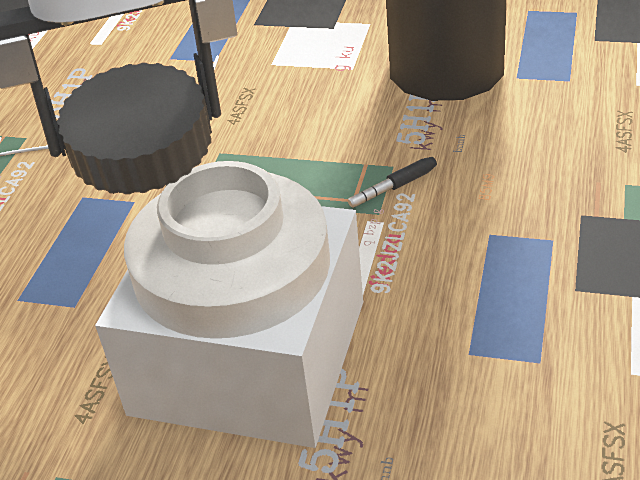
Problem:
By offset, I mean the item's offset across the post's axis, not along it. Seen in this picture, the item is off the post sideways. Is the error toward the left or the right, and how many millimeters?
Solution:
Toward the left, 26.9 mm
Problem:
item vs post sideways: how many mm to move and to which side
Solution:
26.9 mm, right
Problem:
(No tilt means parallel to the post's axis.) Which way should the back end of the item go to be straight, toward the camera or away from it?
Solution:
Away from the camera, by 6°.
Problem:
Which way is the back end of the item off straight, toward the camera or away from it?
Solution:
Toward the camera, by 6°.
